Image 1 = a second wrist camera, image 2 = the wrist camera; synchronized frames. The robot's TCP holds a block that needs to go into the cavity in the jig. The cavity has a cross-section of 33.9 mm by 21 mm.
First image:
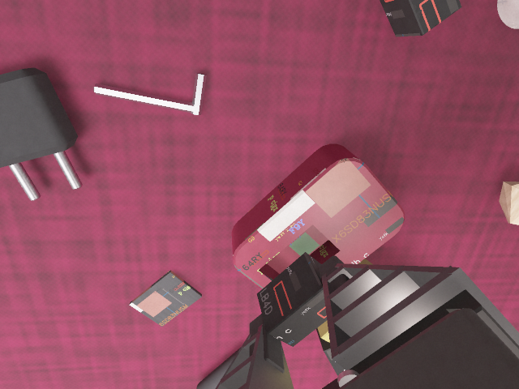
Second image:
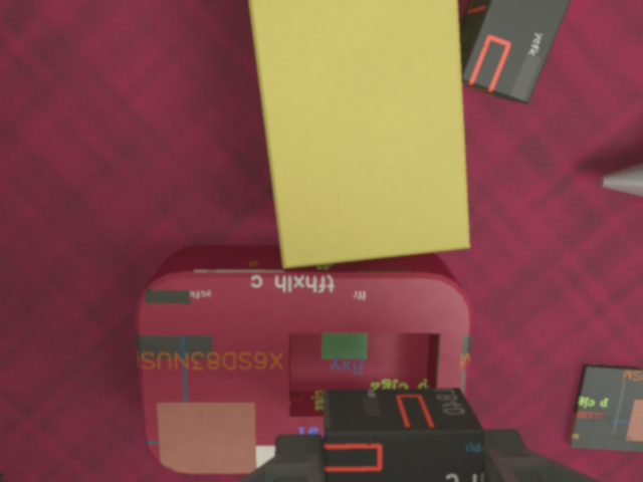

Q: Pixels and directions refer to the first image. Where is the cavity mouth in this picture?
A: (299,260)
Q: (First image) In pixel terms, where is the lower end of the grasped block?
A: (291,280)
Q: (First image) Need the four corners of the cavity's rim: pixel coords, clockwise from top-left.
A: (258,270), (312,224), (340,250), (287,292)
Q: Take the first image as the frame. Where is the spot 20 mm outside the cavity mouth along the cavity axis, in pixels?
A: (310,289)
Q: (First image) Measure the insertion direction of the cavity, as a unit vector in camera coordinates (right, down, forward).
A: [-0.11, -0.42, 0.90]
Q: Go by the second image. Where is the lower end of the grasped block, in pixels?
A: (391,423)
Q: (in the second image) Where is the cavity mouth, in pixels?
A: (363,375)
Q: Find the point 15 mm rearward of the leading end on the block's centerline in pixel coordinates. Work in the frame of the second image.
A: (400,457)
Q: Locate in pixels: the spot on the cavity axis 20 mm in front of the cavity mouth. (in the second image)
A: (372,422)
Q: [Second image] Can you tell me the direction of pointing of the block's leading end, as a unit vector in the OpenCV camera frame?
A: [-0.01, -0.15, 0.99]
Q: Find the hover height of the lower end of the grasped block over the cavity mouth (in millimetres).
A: 13
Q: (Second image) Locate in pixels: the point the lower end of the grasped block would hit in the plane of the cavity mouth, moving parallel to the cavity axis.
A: (383,392)
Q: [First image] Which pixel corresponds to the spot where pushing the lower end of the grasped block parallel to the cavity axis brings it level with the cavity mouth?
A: (286,261)
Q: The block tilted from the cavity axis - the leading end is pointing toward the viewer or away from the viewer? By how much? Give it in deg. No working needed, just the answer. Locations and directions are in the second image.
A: 7 deg away
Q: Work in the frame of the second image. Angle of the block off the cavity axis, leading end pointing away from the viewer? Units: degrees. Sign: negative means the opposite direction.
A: +7
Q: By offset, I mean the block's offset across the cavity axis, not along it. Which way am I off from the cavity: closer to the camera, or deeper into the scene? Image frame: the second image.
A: Deeper into the scene.
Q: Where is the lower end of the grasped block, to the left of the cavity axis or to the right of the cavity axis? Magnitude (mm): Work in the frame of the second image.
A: 4 mm right
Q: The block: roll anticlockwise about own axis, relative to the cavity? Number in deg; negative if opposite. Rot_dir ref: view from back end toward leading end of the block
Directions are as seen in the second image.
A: +1
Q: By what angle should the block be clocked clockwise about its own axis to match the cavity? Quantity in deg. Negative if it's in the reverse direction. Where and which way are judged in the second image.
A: +1
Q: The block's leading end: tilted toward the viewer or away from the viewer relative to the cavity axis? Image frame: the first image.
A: Toward
